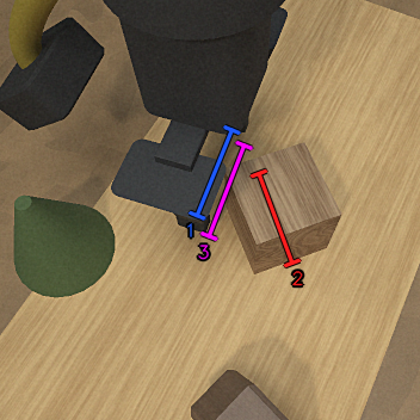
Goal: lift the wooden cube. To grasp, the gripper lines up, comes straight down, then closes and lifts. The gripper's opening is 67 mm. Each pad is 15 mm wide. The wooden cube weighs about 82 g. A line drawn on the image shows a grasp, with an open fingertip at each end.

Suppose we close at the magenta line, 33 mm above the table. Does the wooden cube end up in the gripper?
No.
